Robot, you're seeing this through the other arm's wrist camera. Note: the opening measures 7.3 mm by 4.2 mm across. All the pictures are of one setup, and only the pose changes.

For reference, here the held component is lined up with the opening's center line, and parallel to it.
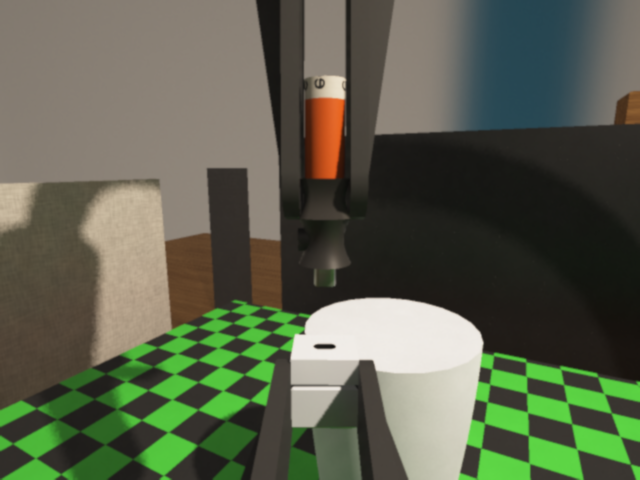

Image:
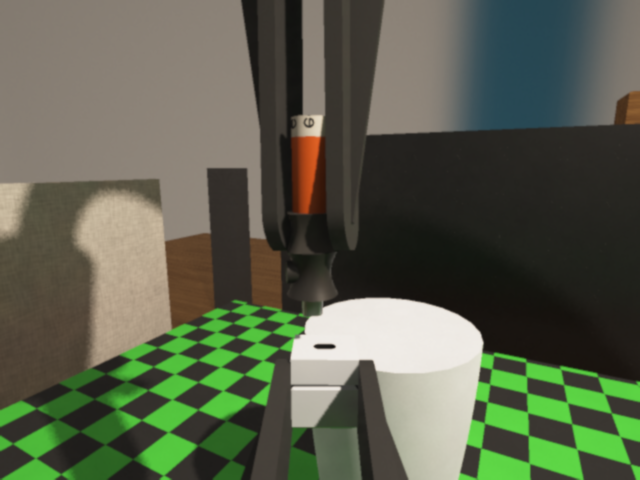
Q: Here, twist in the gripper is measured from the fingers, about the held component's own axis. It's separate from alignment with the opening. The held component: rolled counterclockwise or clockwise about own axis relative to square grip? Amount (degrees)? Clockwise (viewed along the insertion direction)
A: 25.2° counterclockwise
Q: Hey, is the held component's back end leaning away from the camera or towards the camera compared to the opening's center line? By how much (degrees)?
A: 0.0°
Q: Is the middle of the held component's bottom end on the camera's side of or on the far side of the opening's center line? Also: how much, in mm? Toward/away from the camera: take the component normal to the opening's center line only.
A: 0.8 mm to the far side
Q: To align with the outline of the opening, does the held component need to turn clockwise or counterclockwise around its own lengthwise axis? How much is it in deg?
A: 10.8° clockwise
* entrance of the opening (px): (324, 346)
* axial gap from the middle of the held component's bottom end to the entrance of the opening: 10.3 mm

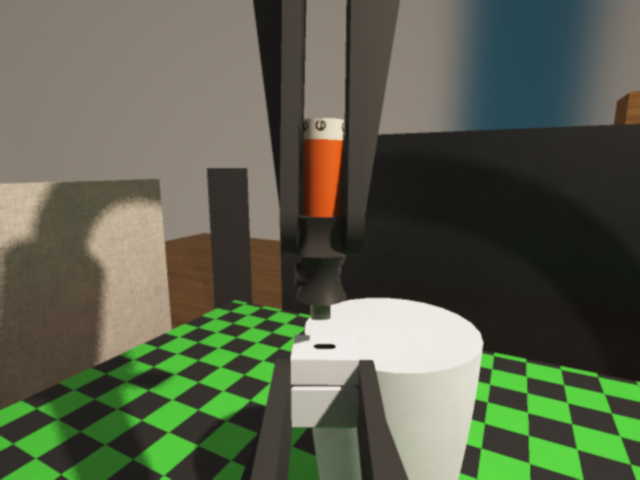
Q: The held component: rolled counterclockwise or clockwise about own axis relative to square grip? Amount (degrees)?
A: 6.9° counterclockwise
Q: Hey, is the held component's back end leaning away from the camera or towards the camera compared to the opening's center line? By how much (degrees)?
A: 0.0°
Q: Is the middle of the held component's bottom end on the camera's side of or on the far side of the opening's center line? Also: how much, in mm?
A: 0.1 mm to the camera's side
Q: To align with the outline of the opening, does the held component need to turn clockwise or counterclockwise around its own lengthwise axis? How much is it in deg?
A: 6.9° clockwise
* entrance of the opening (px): (324, 346)
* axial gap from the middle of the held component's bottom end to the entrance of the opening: 9.5 mm

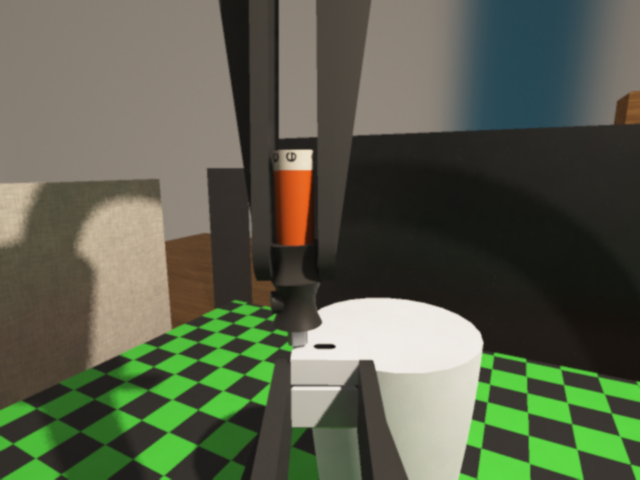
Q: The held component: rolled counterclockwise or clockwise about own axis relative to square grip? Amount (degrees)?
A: 14.0° counterclockwise
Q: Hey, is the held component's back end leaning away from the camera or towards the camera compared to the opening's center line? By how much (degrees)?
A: 0.9° away
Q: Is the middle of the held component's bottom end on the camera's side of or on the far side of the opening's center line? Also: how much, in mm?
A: 0.0 mm
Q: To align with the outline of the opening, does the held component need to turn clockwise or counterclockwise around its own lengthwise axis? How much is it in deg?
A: 14.0° clockwise
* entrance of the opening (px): (324, 346)
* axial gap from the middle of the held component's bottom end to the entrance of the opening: 1.1 mm

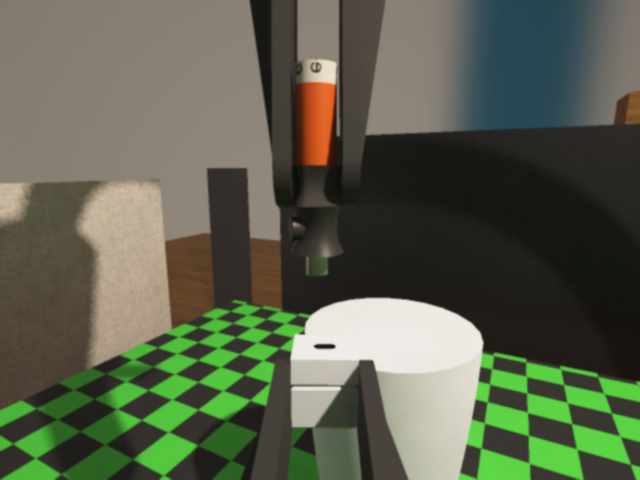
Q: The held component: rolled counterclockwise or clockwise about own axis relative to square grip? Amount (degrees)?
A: 17.0° counterclockwise
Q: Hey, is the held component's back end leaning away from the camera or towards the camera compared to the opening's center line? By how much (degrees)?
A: 0.0°
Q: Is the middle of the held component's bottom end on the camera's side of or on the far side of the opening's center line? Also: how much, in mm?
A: 1.1 mm to the camera's side
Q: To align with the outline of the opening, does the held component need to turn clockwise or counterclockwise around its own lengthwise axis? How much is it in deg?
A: 17.0° clockwise
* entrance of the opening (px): (324, 346)
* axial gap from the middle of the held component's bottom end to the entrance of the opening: 24.0 mm

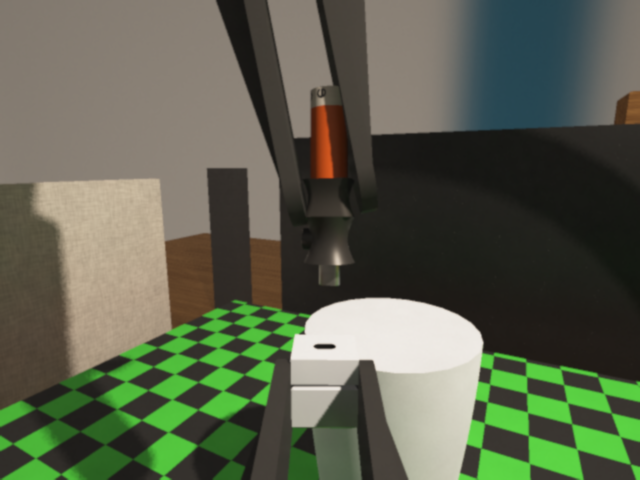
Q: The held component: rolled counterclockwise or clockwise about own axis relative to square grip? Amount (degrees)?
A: 10.9° clockwise
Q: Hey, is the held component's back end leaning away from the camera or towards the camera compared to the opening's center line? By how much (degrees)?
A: 8.0° away
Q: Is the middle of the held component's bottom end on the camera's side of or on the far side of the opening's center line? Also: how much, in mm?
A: 1.8 mm to the far side
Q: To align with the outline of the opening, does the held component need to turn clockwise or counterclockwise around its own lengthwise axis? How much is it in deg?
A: 11.7° counterclockwise
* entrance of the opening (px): (324, 346)
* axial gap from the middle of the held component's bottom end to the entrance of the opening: 19.7 mm

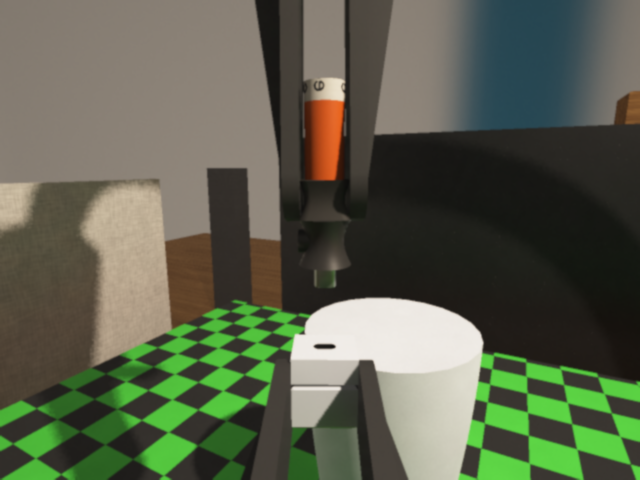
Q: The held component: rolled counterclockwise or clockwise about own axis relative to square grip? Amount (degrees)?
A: 0.0°
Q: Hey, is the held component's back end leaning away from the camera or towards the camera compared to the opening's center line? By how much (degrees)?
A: 0.2° away
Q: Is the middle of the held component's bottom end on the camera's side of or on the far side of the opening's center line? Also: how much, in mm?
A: 0.2 mm to the far side
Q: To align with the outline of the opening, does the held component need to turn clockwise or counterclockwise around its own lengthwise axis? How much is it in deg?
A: 0.0°
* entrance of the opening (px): (324, 346)
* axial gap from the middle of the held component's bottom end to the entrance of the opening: 19.8 mm
